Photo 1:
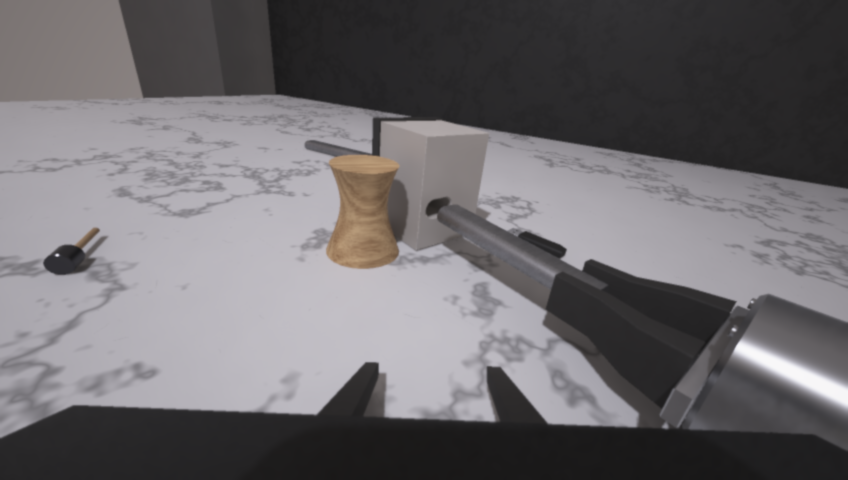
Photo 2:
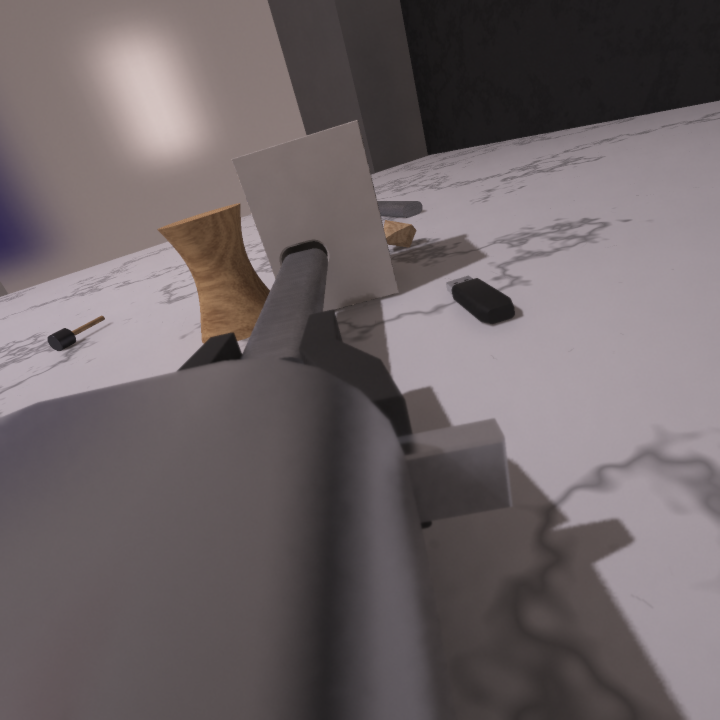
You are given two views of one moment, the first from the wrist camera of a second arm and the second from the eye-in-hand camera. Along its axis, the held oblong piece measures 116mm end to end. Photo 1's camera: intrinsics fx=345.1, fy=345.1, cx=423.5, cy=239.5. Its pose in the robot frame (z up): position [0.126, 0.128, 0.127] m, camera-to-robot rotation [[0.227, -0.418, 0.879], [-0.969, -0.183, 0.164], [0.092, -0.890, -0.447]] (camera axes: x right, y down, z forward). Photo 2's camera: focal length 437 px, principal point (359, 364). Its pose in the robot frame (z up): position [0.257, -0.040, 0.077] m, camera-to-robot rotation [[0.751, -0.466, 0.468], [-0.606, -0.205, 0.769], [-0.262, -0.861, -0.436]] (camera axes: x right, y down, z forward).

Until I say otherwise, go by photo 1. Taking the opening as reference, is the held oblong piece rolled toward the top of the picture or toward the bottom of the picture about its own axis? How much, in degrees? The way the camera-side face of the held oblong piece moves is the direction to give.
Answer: 2° up
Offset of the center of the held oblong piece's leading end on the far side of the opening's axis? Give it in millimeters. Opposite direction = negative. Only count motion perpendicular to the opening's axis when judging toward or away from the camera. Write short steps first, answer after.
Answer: Photo 1: leading end at (448, 213), opening at (439, 207)
Photo 2: leading end at (305, 263), opening at (304, 258)
Let g be the gap along the axis, d the offset away from photo 1's camera, and s the offset downward in photo 1
s ≈ 0.2 mm
In photo 1 it looks 8.1 mm out along the axis: 0.74 g + 0.68 d = 8.1
In photo 2 it looks 1.5 mm across the axis (right is positive): 0.98 d + 0.2 s = 1.5
Solving: g = 9.6 mm, d = 1.5 mm
So: 1.5
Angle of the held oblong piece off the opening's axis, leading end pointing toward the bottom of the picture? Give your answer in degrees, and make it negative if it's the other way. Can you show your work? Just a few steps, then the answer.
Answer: Leading end at (448, 213)
50 mm back along its center line: (500, 242)
If it were straight, that would be at (501, 240)
The difference has a component of 2.4 px toward the bottom of the picture
At about 1.56 px/mm, that's 2.4 / 1.56 = 1.5 mm
Its rear end leans asin(1.5 / 50) = 2° that way, so its leading end points toward the top of the picture
So: -2
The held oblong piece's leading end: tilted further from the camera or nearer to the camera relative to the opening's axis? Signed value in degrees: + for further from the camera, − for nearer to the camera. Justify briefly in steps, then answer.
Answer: Leading end at (448, 213)
50 mm back along its center line: (500, 242)
If it were straight, that would be at (501, 240)
The difference has a component of 0.9 px further from the camera
At about 0.82 px/mm, that's 0.9 / 0.82 = 1.1 mm
Its rear end leans asin(1.1 / 50) = 1° that way, so its leading end points nearer to the camera
So: -1
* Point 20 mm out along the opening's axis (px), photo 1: (457, 217)
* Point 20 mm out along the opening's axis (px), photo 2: (300, 267)
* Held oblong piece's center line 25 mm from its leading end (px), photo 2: (301, 278)
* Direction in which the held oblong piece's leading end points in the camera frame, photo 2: [-0.03, -0.48, 0.88]
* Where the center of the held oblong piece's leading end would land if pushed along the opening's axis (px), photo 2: (307, 259)
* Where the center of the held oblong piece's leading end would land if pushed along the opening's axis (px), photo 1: (440, 208)
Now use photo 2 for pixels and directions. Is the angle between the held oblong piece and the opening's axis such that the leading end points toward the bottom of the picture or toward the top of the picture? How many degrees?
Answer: 2° up
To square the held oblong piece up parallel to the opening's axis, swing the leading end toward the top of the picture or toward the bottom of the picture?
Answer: Down
